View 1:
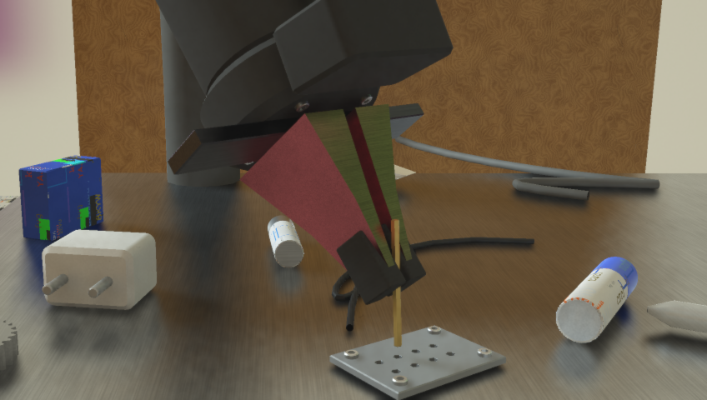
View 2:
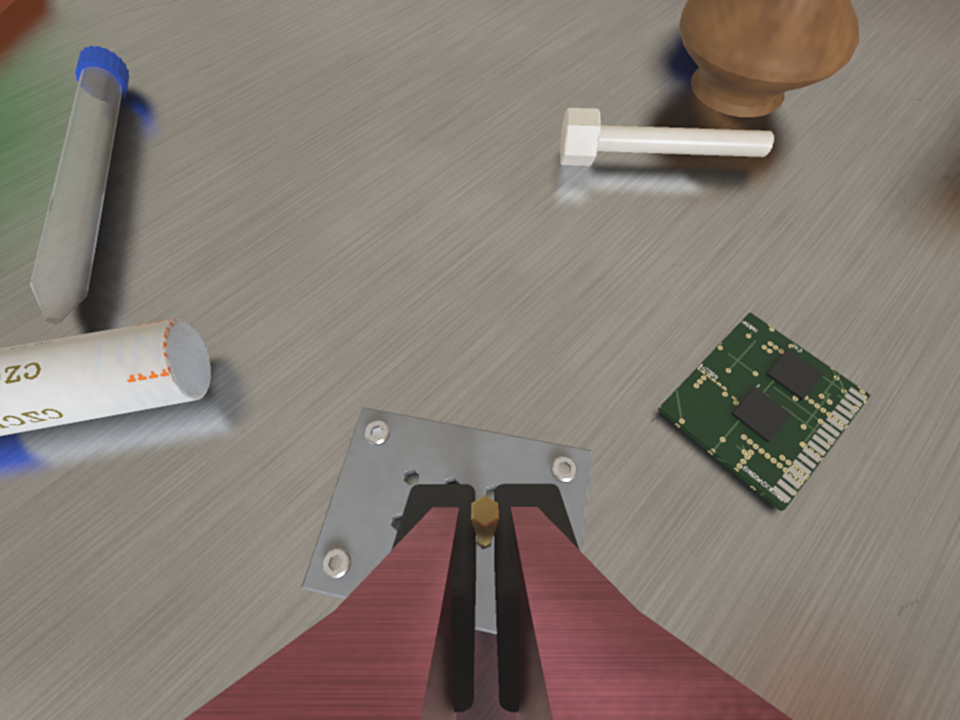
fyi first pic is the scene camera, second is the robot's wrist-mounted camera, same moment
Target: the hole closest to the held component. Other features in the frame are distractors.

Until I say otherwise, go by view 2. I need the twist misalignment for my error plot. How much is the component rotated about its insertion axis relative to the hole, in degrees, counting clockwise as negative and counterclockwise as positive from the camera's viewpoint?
12°

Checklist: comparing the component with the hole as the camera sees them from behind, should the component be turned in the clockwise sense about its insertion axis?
Yes

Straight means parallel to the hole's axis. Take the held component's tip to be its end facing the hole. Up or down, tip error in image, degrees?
Up 4°

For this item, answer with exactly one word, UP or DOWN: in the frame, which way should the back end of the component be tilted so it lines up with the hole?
UP

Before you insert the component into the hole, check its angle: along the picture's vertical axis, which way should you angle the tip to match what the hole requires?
Down
